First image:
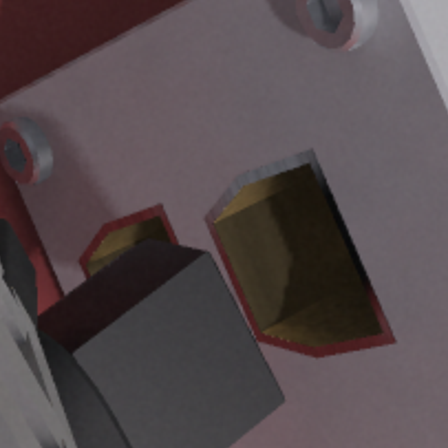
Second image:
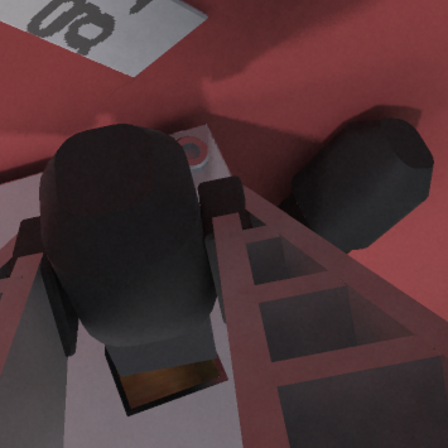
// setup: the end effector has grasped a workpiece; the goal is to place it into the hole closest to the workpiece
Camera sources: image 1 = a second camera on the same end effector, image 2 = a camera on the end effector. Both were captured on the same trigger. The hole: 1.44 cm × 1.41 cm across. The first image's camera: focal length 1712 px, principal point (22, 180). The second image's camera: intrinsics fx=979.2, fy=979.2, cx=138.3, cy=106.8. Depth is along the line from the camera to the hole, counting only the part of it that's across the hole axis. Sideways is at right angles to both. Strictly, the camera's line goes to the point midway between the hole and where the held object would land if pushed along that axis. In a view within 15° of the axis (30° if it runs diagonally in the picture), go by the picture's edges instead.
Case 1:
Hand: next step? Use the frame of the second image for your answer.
Swing the workpiece's tail end 15° to the right and 3° nearer to the camera, pivoting on its tip. Turn it 14° anticlockwise, as seen from its tail end. Then guide it straight in.
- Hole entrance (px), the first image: (289, 263)
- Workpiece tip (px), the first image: (198, 311)
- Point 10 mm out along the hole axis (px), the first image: (196, 311)
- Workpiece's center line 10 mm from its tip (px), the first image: (99, 388)
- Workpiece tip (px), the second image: (162, 323)
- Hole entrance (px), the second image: (158, 347)
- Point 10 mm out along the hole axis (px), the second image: (163, 322)
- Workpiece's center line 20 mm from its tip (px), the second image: (134, 249)
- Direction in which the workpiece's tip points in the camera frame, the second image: [0.19, 0.63, 0.75]
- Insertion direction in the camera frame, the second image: [-0.05, 0.55, 0.83]
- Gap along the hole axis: 10 mm
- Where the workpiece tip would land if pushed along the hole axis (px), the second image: (157, 347)
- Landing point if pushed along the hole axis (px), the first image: (290, 264)

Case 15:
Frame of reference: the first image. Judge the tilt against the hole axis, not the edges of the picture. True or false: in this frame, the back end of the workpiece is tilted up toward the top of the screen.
False

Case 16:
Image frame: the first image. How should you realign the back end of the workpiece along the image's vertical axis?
Tilt it up
